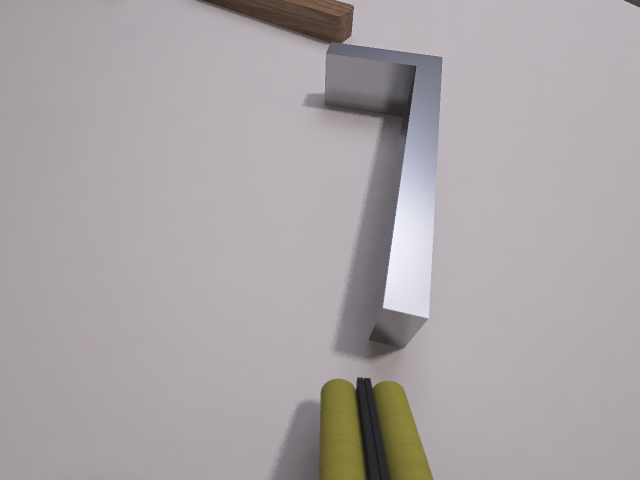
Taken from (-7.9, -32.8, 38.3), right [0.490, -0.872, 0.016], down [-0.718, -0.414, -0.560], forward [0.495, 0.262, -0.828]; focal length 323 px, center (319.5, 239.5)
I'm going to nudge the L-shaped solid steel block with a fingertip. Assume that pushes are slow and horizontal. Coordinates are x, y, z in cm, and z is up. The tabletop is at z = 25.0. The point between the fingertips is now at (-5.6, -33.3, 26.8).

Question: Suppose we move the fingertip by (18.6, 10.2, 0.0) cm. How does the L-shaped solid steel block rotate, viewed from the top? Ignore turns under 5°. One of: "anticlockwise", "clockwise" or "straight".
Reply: clockwise
